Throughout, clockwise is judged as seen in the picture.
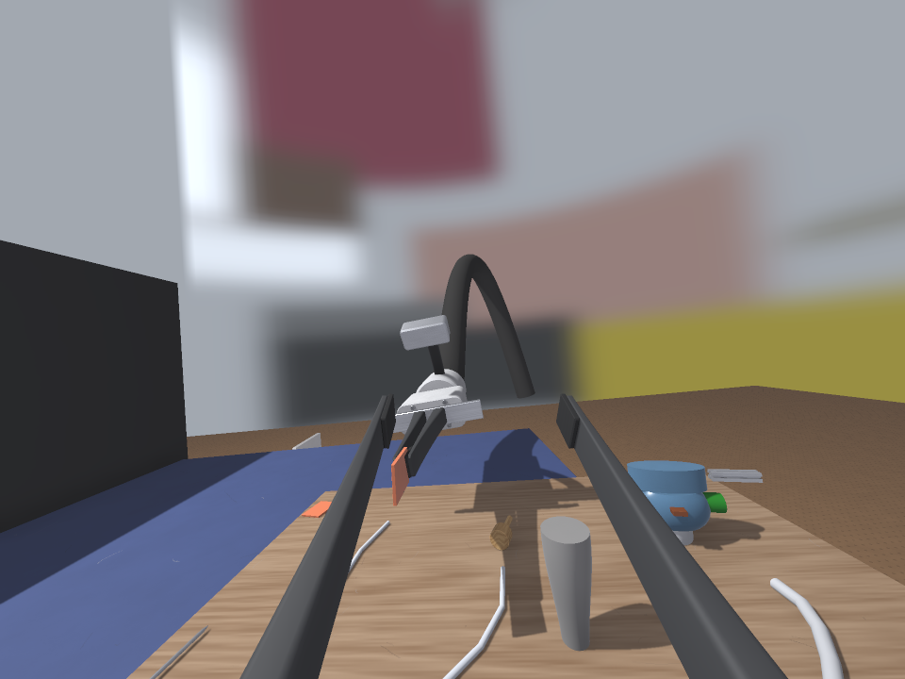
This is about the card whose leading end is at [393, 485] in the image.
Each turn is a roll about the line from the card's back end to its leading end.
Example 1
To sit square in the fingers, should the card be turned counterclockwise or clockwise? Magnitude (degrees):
Counterclockwise, 7 deg
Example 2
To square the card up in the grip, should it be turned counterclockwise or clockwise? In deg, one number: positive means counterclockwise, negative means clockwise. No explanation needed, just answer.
+7
